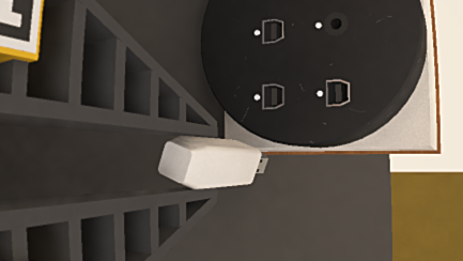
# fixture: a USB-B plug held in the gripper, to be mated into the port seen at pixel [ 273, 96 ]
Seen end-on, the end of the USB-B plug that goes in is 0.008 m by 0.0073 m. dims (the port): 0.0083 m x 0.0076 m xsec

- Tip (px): (257, 162)
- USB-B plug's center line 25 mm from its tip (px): (222, 162)
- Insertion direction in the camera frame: [0.42, 0.00, 0.91]
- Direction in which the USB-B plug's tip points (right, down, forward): [0.42, 0.00, 0.91]
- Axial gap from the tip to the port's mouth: 8 mm
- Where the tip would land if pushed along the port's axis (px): (267, 162)
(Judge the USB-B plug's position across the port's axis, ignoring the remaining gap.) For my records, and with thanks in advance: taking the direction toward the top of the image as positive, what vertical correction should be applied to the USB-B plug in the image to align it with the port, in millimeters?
+25 mm
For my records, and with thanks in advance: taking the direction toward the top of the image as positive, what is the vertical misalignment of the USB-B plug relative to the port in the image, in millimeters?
-25 mm
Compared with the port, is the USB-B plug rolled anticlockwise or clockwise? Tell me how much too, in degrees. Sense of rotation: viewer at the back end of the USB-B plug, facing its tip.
21° clockwise
